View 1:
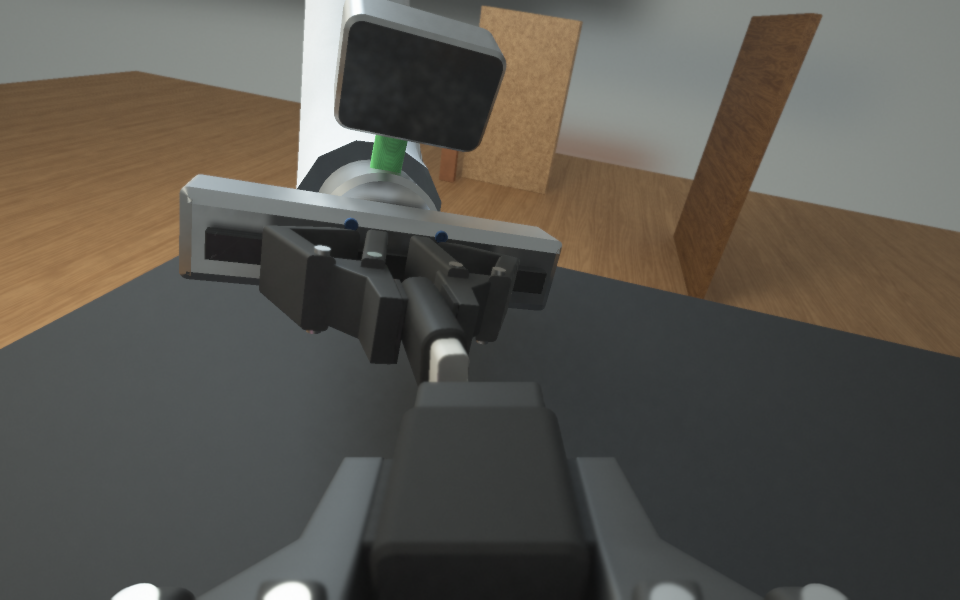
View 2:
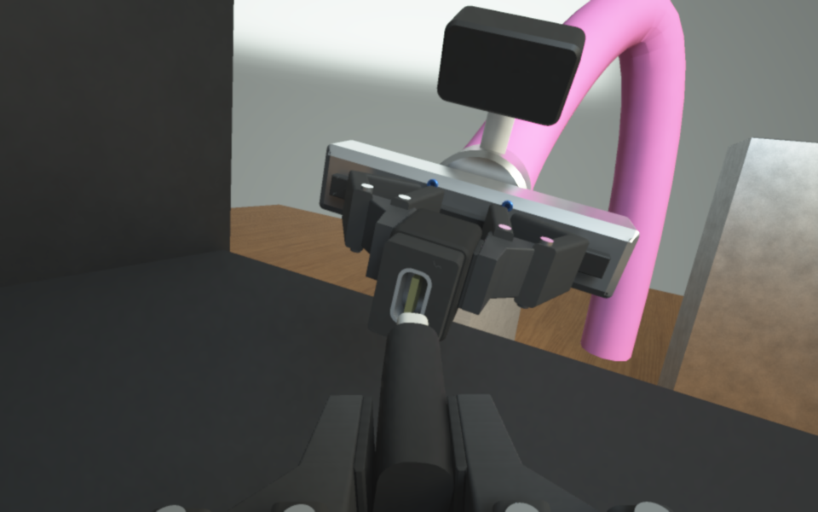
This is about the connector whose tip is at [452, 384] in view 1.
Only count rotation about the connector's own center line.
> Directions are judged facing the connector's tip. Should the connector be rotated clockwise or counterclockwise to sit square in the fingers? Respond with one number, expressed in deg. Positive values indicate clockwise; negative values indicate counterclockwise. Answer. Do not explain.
8
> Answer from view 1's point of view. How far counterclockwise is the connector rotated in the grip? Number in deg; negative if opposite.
8
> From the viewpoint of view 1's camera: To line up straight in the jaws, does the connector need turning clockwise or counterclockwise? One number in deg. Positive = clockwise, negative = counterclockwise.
8
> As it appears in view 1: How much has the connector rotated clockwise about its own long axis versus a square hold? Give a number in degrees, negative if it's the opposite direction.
-8
